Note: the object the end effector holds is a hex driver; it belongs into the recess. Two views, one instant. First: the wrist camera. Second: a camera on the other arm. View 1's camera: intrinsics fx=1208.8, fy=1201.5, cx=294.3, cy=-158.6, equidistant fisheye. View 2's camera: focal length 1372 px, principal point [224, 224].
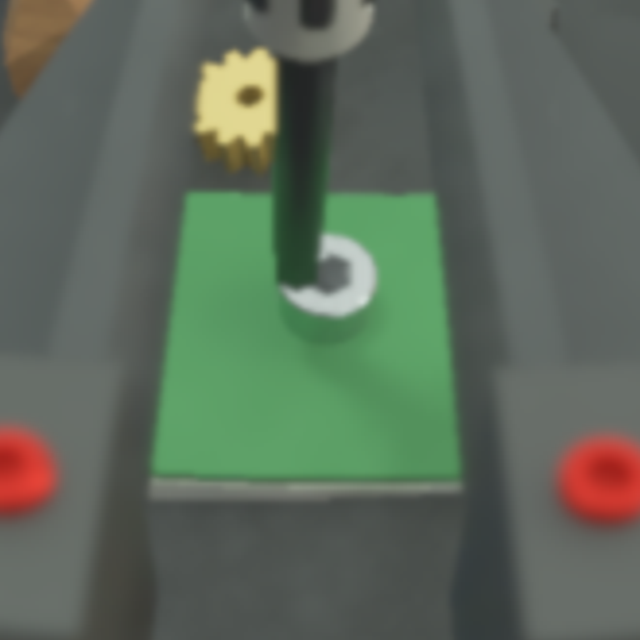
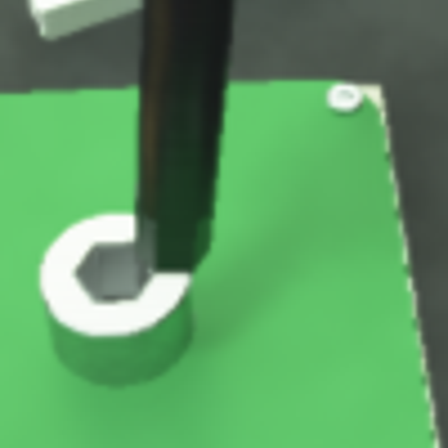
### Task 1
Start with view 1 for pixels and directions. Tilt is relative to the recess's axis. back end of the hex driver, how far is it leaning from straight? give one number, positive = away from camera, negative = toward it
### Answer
-5°
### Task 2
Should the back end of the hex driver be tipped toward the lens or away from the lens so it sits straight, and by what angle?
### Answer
Away from the lens, 5°
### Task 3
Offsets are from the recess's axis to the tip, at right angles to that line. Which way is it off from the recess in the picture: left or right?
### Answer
Left
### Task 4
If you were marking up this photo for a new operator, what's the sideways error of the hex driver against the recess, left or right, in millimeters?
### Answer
Left, 5.9 mm
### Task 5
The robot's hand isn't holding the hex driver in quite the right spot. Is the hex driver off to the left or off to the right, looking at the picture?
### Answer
It's off to the left.
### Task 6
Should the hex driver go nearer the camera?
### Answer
No
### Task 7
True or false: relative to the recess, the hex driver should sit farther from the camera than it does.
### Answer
True
